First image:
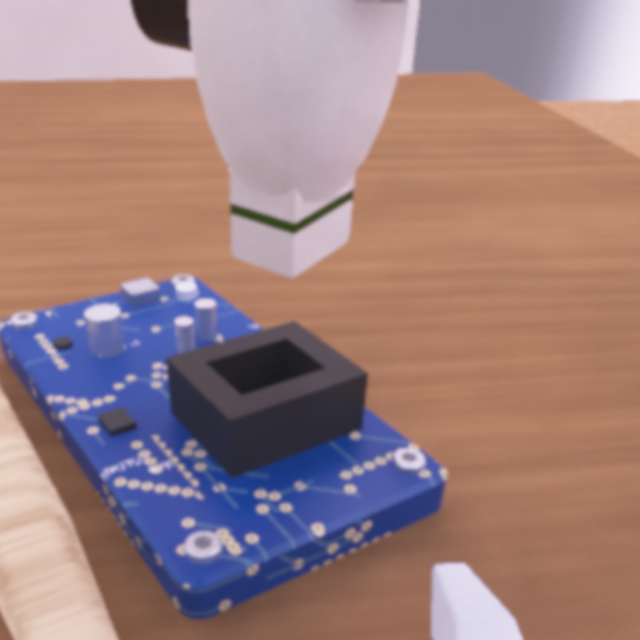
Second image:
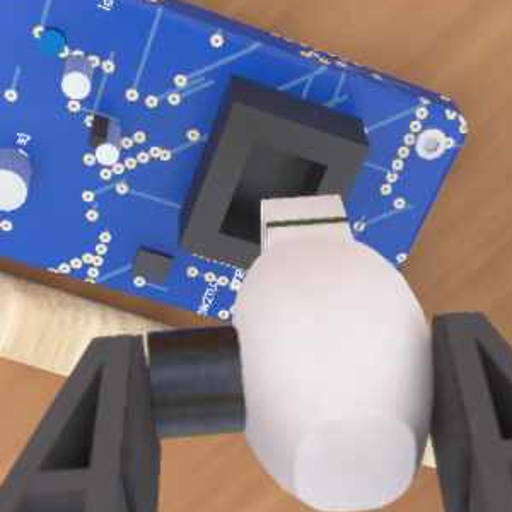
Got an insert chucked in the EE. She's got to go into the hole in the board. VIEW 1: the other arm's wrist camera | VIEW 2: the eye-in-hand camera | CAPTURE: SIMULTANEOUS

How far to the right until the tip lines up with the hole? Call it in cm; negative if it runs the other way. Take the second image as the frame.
-0.3

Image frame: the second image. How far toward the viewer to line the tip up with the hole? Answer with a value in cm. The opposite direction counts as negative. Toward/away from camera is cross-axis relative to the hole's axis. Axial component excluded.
-0.2

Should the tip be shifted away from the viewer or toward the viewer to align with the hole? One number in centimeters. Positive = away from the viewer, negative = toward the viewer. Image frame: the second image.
0.2

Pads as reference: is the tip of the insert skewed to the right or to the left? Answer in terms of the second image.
Left

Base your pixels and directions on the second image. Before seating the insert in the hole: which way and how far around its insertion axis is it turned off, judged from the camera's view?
counterclockwise 22°

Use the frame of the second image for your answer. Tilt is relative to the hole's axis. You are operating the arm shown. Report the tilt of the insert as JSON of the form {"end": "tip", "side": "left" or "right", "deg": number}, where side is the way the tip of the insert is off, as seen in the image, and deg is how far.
{"end": "tip", "side": "left", "deg": 2}

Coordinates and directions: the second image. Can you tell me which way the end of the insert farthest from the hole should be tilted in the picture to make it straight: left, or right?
Left

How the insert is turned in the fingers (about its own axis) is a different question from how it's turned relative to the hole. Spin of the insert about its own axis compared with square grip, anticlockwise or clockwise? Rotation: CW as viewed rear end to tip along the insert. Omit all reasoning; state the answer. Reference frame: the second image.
Clockwise

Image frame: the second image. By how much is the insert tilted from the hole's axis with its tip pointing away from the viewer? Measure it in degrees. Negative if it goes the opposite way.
-3
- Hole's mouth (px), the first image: (265, 365)
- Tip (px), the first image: (291, 250)
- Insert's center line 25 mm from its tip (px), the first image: (297, 56)
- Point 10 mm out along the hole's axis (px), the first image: (265, 308)
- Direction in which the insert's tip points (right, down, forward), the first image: [-0.02, 0.72, 0.70]
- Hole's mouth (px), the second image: (272, 199)
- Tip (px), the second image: (299, 241)
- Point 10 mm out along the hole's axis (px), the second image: (277, 230)
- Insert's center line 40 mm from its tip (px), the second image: (345, 425)
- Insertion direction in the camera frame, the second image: [-0.09, -0.58, 0.81]
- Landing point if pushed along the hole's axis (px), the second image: (289, 181)
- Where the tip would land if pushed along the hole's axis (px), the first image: (288, 363)
